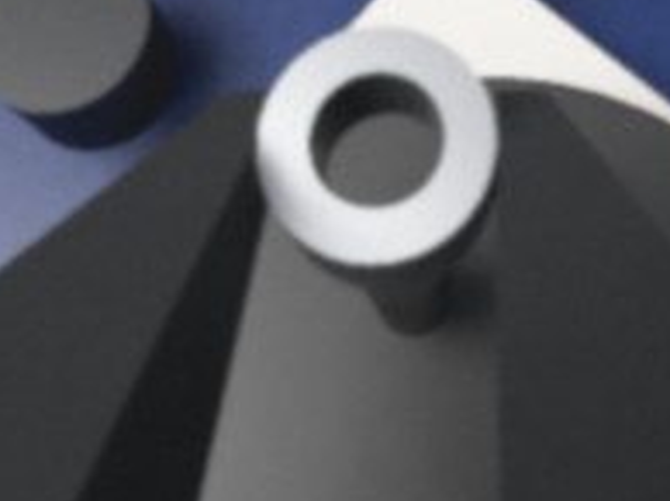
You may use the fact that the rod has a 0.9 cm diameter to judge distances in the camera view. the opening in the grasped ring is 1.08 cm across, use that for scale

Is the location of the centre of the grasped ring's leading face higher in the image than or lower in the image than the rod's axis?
Higher
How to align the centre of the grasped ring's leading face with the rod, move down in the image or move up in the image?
Down
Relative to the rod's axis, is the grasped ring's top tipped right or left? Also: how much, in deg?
1° left
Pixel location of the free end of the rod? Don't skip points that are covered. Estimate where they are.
[400, 255]
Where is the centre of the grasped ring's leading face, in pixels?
[388, 176]
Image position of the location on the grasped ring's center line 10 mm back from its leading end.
[377, 142]
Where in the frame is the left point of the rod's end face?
[353, 255]
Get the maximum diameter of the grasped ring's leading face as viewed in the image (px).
223
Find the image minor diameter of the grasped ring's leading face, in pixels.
212
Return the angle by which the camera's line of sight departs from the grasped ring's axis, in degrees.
16
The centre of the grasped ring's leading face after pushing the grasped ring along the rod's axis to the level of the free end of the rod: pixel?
[400, 216]
